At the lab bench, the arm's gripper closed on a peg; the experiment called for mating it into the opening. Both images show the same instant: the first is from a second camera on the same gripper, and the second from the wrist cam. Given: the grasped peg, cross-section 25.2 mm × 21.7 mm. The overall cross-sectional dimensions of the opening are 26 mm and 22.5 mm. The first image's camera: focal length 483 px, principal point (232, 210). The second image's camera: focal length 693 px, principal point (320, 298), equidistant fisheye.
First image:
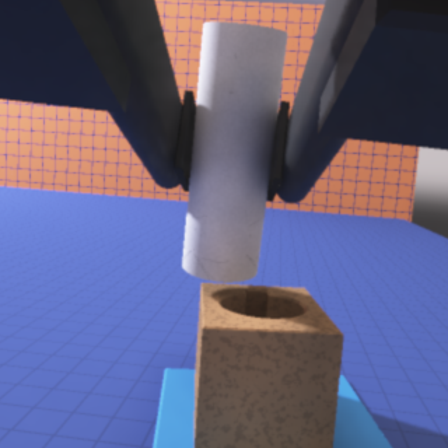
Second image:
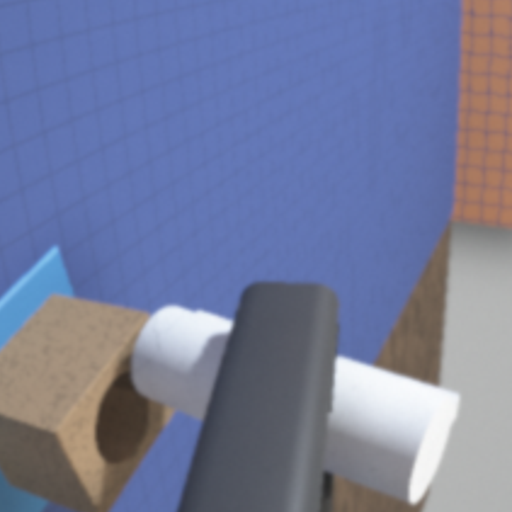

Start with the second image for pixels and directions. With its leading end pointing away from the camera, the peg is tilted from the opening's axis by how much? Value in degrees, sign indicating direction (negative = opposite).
4

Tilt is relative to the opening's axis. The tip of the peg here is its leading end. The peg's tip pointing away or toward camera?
away

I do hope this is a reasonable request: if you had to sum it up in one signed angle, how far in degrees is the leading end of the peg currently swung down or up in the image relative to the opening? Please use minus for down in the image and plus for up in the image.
+7°

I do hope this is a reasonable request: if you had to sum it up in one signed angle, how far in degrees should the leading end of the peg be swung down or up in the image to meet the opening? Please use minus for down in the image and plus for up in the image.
-7°

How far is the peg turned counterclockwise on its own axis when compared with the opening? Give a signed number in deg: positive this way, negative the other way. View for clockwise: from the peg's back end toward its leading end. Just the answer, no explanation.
-6

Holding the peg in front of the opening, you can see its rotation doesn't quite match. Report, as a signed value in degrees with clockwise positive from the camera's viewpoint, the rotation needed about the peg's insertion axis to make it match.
-6 degrees
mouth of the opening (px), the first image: (262, 304)
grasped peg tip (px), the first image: (219, 267)
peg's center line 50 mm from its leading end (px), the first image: (239, 90)
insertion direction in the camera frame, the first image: [-0.07, 0.99, 0.10]
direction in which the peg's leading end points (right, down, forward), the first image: [-0.11, 0.96, 0.24]
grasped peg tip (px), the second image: (163, 352)
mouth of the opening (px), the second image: (125, 418)
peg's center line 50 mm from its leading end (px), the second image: (360, 425)
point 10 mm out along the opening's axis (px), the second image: (161, 428)
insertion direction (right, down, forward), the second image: [-0.94, -0.15, 0.32]
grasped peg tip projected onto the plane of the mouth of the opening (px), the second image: (140, 347)
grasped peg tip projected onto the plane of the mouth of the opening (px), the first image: (218, 289)

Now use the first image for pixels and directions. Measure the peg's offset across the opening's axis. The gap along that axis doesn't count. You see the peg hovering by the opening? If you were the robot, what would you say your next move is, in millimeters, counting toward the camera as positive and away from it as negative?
+11.5 mm

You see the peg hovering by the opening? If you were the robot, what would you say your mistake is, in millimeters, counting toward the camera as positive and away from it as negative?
-11.5 mm
